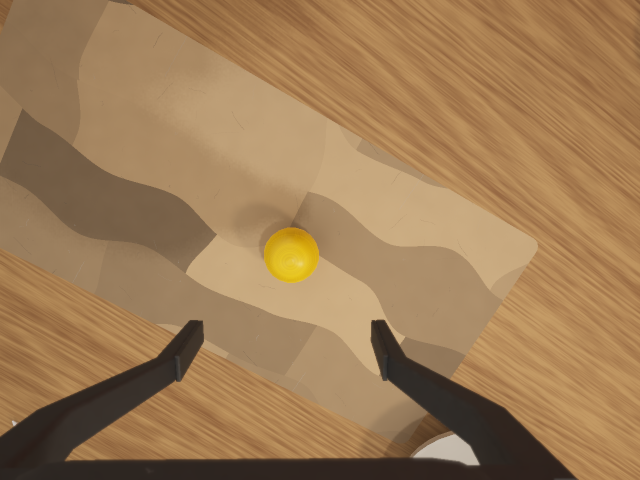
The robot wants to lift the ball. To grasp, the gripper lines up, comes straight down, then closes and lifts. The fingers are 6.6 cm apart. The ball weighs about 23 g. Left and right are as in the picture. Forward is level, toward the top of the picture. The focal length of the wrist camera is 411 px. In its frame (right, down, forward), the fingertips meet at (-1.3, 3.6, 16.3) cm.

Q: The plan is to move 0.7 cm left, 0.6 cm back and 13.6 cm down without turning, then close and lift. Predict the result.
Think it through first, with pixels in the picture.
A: Open fingertips: (243, 258) and (335, 258)
Their height above the table: 3.5 cm
Way in: clear.
The fingers overlap it by 0.6 cm from their tips.
They meet a corner or a slope.
That's too steep for friction to hold.
Answer: It slips out of the fingers as they lift.

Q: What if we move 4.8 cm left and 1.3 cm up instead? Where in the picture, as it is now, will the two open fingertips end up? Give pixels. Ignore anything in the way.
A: (59, 346) and (243, 346)

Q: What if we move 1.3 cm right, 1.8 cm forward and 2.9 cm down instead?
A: (247, 266) and (392, 266)

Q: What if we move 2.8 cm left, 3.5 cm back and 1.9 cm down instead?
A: (157, 385) and (302, 384)

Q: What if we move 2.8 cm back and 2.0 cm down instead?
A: (219, 369) and (363, 369)
